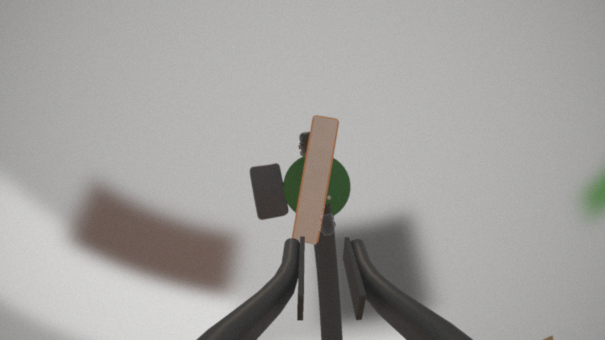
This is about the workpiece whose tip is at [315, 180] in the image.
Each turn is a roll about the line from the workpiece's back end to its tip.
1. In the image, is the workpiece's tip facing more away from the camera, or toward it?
toward
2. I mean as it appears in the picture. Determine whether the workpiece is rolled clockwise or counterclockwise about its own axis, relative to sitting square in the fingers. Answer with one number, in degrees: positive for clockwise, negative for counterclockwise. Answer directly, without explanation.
24
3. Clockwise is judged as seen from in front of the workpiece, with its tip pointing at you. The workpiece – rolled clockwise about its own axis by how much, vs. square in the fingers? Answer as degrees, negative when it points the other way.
24
